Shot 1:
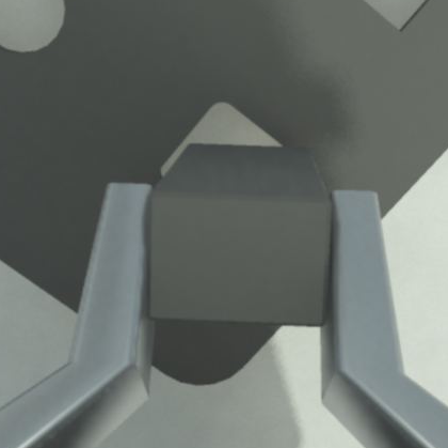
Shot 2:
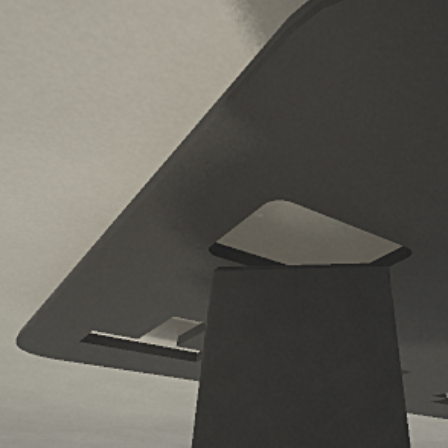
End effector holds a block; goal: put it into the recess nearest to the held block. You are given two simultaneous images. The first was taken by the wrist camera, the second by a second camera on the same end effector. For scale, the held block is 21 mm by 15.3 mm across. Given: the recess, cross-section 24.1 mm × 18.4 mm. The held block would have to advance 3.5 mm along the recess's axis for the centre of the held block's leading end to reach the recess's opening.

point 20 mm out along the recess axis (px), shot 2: [308, 443]
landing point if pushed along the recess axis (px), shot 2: [303, 250]
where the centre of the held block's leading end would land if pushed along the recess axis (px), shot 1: [247, 182]
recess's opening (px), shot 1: [241, 179]
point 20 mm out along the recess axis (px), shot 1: [239, 224]
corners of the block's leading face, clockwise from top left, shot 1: [190, 145], [307, 150], [303, 232], [188, 227]

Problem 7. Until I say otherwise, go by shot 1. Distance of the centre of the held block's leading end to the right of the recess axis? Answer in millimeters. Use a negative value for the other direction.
1

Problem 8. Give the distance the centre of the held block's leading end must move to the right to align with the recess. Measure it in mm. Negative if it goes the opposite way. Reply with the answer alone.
-1
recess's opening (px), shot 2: [310, 252]
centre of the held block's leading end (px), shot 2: [302, 277]
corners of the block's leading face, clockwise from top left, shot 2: [216, 266], [384, 262], [371, 285], [235, 288]
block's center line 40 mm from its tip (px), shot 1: [239, 245]

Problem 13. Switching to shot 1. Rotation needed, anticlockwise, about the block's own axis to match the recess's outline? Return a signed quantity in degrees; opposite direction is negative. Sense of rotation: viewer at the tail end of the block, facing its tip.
-37
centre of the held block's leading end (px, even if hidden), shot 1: [247, 189]

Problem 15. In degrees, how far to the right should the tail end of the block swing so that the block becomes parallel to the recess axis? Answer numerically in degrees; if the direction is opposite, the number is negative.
1

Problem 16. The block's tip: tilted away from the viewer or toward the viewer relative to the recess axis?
away

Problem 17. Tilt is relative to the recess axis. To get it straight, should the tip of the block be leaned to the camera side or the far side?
Lean it 11° to the camera side.
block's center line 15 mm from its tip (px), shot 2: [302, 424]
